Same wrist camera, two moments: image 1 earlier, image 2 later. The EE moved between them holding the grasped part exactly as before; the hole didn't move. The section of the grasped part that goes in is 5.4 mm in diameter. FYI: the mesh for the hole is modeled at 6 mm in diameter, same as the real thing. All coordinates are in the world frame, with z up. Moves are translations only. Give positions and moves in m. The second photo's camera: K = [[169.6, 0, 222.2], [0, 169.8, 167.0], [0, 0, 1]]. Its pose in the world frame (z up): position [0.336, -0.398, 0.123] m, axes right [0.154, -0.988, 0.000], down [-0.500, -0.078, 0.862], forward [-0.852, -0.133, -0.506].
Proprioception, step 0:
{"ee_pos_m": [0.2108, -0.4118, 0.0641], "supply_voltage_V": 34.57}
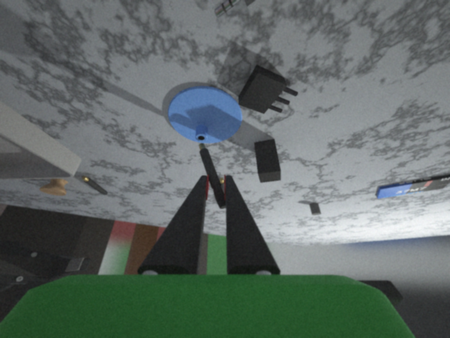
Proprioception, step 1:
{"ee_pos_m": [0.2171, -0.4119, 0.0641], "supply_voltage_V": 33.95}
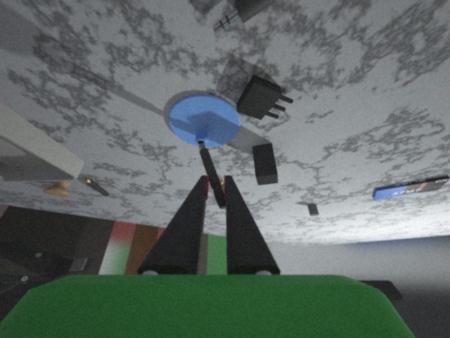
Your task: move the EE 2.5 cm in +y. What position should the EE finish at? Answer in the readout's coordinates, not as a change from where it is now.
[0.2171, -0.3869, 0.0641]
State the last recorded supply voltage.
33.95 V
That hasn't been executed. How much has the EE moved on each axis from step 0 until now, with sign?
[0.0063, -0.0001, 0.0000]
